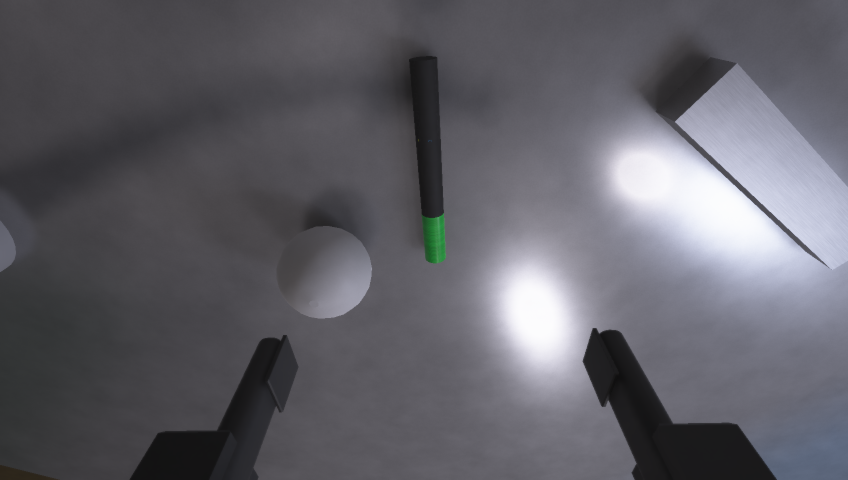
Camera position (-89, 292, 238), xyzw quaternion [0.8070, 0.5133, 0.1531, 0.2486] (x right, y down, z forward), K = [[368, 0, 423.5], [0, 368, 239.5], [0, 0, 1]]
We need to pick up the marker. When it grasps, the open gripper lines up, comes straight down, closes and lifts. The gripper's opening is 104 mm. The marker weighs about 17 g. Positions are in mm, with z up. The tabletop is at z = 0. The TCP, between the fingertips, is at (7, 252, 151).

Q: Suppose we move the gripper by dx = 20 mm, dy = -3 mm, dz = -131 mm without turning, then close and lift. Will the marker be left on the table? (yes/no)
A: yes

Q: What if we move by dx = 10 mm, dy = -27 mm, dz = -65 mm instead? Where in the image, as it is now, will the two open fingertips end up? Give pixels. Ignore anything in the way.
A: (299, 277) and (494, 272)

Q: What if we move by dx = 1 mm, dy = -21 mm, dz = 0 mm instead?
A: (249, 368) and (529, 363)

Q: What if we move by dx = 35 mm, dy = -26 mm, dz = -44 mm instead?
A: (318, 338) and (518, 333)

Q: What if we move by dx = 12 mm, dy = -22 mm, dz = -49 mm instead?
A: (302, 298) and (511, 293)

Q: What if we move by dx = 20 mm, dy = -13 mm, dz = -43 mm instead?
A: (324, 312) and (537, 307)

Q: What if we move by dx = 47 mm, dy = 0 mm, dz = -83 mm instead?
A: (380, 287) and (553, 282)

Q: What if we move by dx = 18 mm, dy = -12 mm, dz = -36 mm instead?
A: (318, 319) and (540, 314)

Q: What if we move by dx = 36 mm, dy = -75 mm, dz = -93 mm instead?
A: (276, 302) and (432, 298)
